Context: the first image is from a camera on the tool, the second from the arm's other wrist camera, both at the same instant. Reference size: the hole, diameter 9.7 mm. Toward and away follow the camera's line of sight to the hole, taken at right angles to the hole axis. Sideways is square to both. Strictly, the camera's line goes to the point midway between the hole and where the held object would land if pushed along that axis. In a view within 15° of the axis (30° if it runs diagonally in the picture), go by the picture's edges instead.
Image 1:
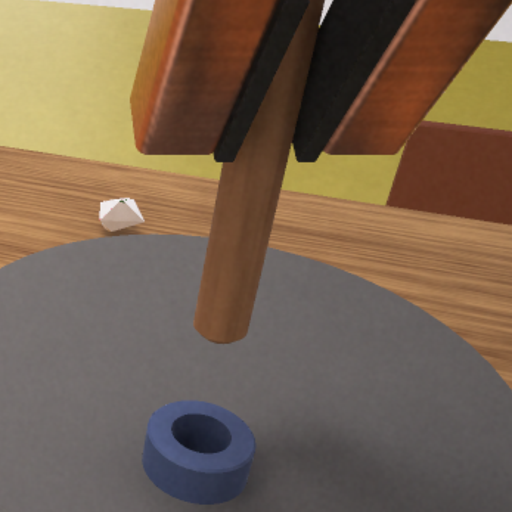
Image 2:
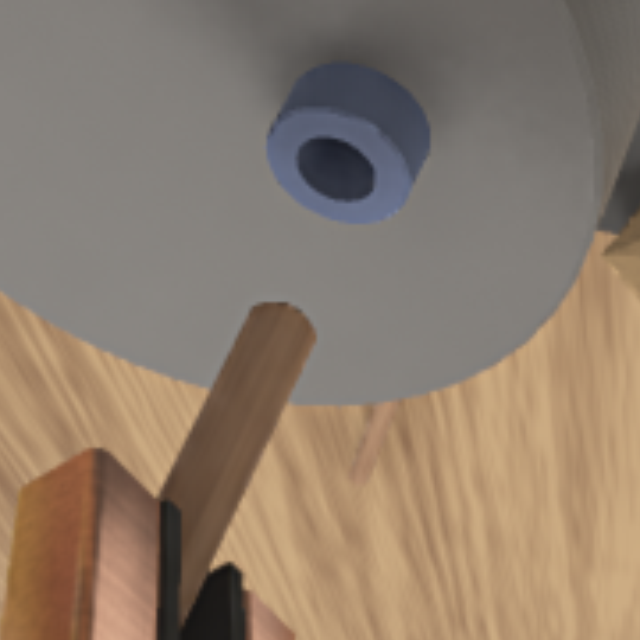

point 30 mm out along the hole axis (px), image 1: (235, 278)
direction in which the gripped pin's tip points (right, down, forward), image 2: [0.39, -0.82, 0.42]
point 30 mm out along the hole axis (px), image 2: (234, 371)
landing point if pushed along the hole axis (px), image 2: (357, 175)
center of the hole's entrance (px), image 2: (335, 170)
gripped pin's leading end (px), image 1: (218, 334)
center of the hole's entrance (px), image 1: (201, 433)
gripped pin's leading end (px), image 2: (287, 317)
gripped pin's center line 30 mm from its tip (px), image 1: (259, 141)
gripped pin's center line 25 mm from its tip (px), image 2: (194, 507)
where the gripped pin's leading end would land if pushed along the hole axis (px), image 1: (195, 442)

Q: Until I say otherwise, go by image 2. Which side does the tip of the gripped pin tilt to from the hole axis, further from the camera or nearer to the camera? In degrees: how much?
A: nearer, 0.1°

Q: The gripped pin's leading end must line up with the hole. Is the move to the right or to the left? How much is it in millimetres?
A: left, 2 mm

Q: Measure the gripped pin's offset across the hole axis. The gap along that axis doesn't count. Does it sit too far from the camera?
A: No.

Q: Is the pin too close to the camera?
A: Yes.
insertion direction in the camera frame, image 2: [0.39, -0.82, 0.42]
